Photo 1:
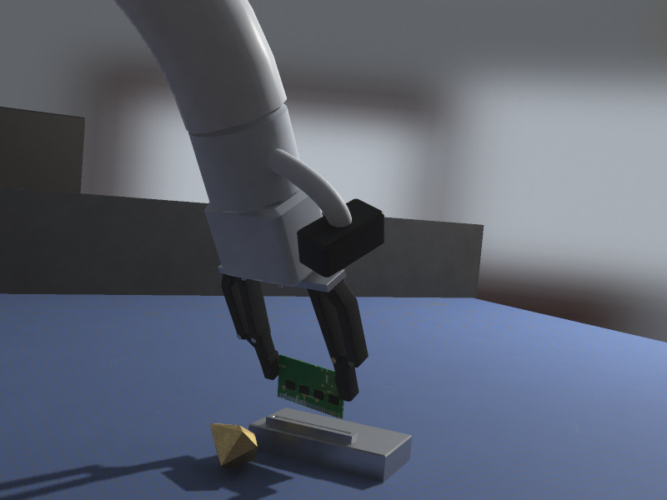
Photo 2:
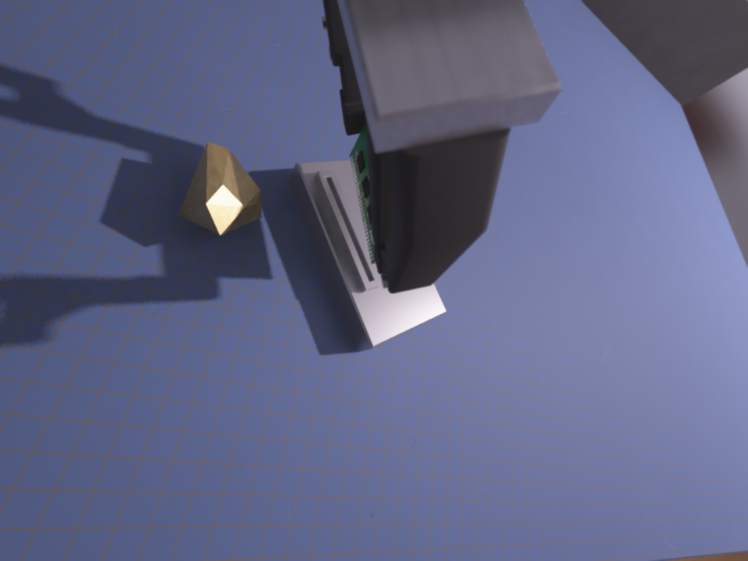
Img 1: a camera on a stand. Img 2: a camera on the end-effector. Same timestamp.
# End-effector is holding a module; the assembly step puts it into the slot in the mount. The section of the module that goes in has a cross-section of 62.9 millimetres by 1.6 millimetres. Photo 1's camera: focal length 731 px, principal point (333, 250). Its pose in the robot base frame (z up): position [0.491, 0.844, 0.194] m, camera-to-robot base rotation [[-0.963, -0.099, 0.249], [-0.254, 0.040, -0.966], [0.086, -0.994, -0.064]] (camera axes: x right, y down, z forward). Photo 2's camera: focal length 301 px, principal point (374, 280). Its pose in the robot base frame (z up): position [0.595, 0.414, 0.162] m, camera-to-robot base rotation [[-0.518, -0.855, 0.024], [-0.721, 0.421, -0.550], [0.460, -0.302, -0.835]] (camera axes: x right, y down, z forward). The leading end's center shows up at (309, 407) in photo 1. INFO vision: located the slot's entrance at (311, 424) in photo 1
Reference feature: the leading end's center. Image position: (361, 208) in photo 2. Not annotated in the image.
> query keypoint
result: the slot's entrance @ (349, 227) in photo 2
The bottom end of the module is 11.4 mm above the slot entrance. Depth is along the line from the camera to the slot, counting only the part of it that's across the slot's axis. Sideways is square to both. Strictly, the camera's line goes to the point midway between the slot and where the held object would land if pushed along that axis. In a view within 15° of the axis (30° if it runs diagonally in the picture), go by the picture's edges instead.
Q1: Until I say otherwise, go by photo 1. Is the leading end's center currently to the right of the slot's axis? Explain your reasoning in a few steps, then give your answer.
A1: Leading end at (309, 407), slot at (311, 424)
Gap along the axis ≈ 11.4 mm
Pushed straight in, it lands at (307, 422)
Its miss has a component of 3.5 px left
Scale that way ≈ 1.32 px/mm
Offset = 3.5 / 1.32 = 2.7 mm
Answer: No
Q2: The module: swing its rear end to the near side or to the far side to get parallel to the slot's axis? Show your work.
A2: If it were straight, the module would be seen about 74° from end-on
It's seen about 68° from end-on
Its rear end leans 74 - 68 = 6° to the near side, so its leading end points to the far side
Answer: Far side
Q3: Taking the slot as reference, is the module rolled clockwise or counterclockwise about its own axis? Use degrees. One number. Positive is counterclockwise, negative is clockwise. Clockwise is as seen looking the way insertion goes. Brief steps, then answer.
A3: Across its leading end, its midline runs from (279, 396) to (340, 418)
Matched to the slot, that would run from (274, 399) to (345, 416)
So it's rolled about 12° clockwise
Answer: -12
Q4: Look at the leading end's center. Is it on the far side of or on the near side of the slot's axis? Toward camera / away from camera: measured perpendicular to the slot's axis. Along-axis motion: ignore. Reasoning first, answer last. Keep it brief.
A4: Photo 1: leading end at (309, 407), slot at (311, 424)
Photo 2: leading end at (361, 208), slot at (349, 227)
Let g be the gap along the axis, d the offset away from photo 1's camera, and s the offset to the right in photo 1
s ≈ -2.6 mm
In photo 1 it looks 12.7 mm out along the axis: 0.96 g + 0.3 d = 12.7
In photo 2 it looks 11.8 mm out along the axis: 0.59 g + 0.8 d - 0.08 s = 11.8
Solving: g = 11.3 mm, d = 6.2 mm
Answer: Far side
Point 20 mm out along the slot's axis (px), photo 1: (313, 398)
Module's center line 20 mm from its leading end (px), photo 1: (310, 382)
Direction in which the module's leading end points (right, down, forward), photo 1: [-0.06, 0.98, 0.17]
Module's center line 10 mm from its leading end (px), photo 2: (368, 198)
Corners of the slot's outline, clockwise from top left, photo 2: (325, 176), (330, 176), (374, 279), (369, 281)
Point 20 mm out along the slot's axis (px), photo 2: (365, 209)
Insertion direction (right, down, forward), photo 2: [-0.46, 0.30, 0.83]
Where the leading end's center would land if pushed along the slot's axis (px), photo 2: (352, 218)
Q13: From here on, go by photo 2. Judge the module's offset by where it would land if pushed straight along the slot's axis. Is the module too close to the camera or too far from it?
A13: Too far
